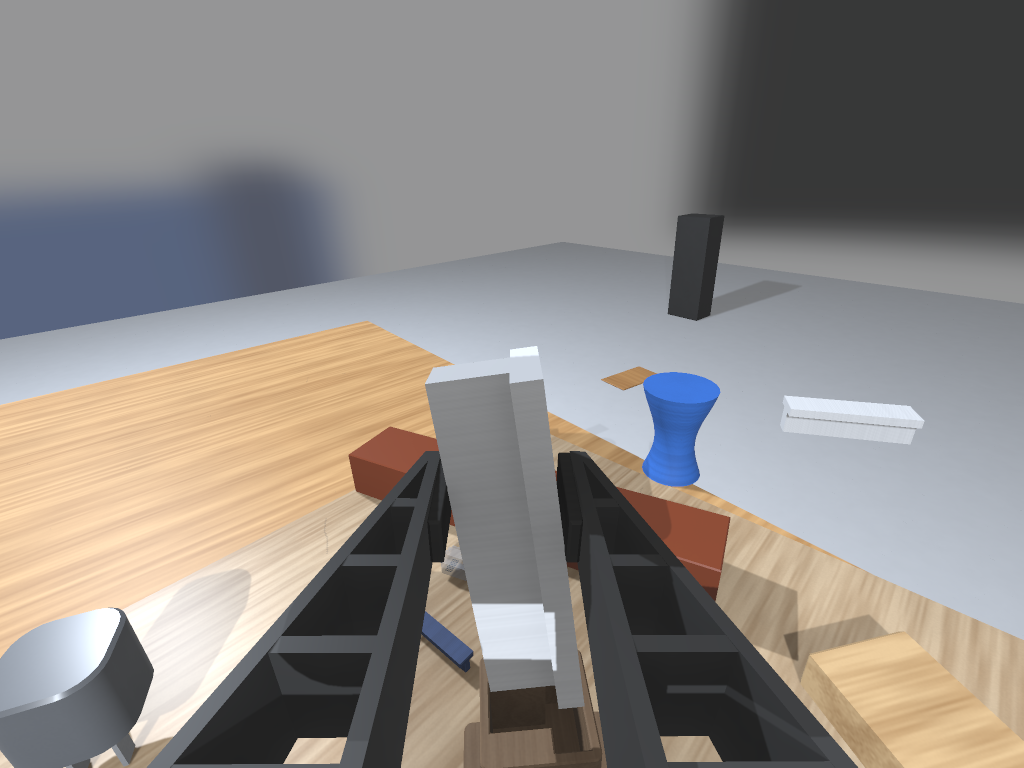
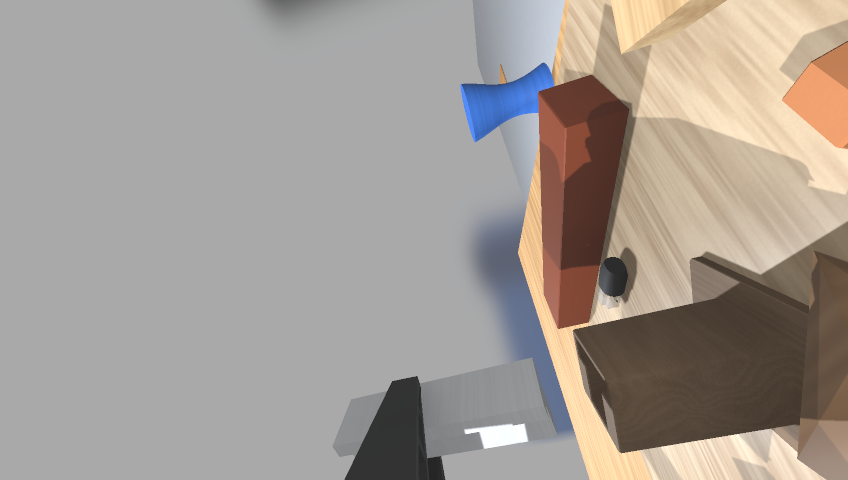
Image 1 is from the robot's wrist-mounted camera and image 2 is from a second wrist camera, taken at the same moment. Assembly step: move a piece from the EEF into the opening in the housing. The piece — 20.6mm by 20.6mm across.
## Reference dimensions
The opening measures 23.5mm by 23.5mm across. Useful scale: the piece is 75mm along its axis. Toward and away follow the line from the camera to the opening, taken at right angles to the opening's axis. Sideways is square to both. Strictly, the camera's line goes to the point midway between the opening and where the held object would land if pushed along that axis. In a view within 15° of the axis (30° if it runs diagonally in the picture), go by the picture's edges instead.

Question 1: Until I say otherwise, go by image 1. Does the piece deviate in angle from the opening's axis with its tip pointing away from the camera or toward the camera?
toward
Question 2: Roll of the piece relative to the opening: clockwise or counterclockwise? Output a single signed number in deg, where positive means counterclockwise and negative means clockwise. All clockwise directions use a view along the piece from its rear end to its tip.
-3.4
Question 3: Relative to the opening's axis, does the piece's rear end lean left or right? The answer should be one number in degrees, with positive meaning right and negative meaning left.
-6.2
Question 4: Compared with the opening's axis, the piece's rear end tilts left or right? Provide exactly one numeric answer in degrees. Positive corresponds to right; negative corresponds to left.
-6.2
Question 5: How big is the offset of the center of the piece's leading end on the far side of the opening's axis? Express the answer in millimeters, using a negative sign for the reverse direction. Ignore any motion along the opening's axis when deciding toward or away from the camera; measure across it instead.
-2.5
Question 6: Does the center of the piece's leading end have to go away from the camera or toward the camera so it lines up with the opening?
away
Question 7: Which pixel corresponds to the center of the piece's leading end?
(534, 668)
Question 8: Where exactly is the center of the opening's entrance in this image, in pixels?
(535, 702)
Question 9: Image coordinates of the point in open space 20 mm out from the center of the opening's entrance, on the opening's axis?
(534, 649)
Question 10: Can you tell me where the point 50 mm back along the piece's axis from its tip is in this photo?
(503, 484)
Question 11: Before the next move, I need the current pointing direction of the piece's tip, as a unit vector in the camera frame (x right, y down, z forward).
[0.14, 0.93, 0.33]
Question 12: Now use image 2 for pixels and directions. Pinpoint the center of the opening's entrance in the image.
(594, 386)
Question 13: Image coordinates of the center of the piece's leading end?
(546, 402)
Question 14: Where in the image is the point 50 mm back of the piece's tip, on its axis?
(411, 428)
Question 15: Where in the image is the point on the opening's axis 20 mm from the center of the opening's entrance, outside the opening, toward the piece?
(534, 398)
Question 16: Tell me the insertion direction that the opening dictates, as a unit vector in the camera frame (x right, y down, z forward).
[0.96, -0.26, -0.14]
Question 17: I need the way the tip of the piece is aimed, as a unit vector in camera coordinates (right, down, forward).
[0.91, -0.32, -0.26]
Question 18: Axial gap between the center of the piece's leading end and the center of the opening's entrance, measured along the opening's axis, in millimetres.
16.7 mm
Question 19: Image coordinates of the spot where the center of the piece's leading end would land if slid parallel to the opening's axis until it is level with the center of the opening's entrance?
(597, 392)
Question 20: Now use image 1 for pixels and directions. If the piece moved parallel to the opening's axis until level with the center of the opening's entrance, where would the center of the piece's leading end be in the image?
(535, 712)
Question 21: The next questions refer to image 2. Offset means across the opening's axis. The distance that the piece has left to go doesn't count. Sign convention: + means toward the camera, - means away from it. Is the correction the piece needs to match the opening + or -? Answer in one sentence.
The correction is -.
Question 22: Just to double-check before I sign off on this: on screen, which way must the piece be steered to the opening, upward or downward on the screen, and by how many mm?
Upward, 1.9 mm
